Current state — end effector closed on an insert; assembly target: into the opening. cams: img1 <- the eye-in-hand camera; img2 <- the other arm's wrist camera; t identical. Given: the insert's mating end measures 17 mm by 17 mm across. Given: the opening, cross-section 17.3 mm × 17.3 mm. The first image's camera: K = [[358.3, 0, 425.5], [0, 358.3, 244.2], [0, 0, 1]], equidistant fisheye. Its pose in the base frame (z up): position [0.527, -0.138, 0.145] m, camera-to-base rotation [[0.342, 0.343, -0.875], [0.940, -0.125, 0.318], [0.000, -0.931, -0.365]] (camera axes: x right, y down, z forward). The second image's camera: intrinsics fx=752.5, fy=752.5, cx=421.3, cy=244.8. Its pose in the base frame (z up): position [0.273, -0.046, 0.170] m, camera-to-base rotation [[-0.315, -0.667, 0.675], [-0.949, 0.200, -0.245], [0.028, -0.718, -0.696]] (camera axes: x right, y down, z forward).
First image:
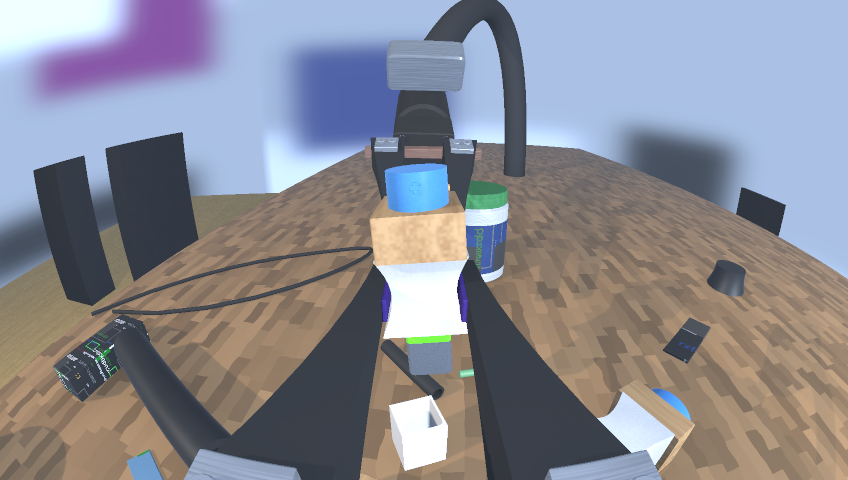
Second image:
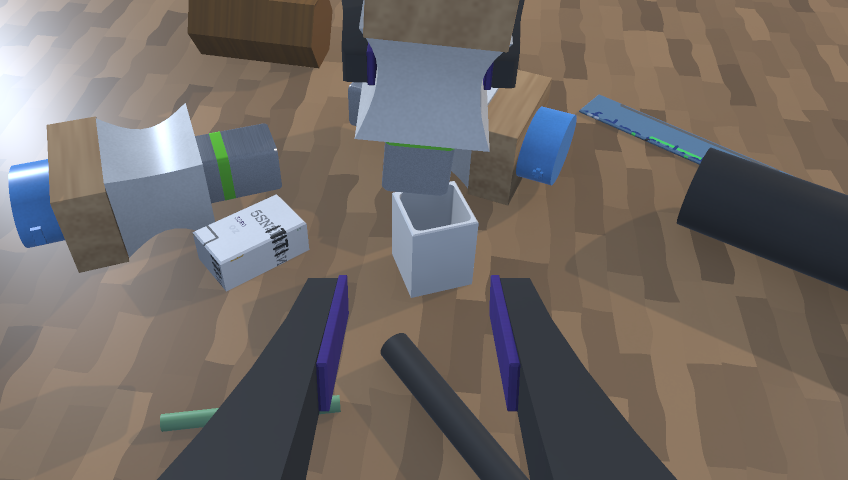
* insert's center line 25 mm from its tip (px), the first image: (426, 310)
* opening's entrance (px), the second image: (434, 206)
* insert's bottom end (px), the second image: (415, 172)
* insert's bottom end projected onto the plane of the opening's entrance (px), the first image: (430, 397)
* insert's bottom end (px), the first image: (431, 362)

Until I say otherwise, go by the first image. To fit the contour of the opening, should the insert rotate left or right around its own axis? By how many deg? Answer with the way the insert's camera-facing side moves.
right, 20°

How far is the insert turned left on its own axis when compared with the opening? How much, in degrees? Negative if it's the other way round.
+20
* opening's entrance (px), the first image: (417, 414)
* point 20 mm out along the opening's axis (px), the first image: (416, 382)

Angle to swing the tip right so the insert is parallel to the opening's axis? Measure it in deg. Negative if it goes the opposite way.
-4

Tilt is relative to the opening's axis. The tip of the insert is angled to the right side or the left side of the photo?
It is angled to the right side.

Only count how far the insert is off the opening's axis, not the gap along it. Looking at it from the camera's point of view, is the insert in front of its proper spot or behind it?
behind
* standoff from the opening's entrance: 21 mm

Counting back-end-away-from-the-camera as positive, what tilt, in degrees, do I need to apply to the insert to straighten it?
-4 degrees
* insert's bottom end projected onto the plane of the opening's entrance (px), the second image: (413, 231)
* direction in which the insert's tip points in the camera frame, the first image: [0.07, 0.95, 0.30]
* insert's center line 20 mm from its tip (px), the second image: (423, 111)
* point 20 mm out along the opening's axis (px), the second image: (437, 151)
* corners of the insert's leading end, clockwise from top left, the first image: (412, 352), (449, 350), (451, 373), (410, 375)

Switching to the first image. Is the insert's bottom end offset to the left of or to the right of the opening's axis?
right

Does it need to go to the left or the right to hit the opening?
left
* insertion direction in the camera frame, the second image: [-0.03, 0.72, 0.70]

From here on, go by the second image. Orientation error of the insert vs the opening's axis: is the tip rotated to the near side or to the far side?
far side

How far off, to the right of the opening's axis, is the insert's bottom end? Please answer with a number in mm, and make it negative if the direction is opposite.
-6
